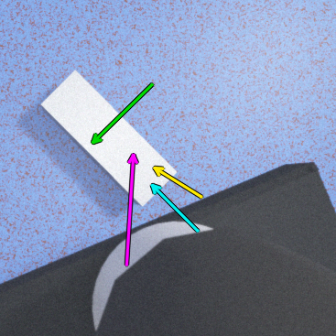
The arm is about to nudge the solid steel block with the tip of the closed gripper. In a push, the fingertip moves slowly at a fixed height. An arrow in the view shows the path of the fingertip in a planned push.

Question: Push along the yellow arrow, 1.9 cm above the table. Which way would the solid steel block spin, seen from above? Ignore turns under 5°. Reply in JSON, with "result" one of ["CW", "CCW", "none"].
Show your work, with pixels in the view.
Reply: The push goes from (201, 196) to (154, 167).
In the view, it goes mostly left.
The center of mass is at (106, 140).
The push's line passes through the center of mass.
Pushing left, through the center of mass, slides it with almost no turn.
Answer: {"result": "none"}
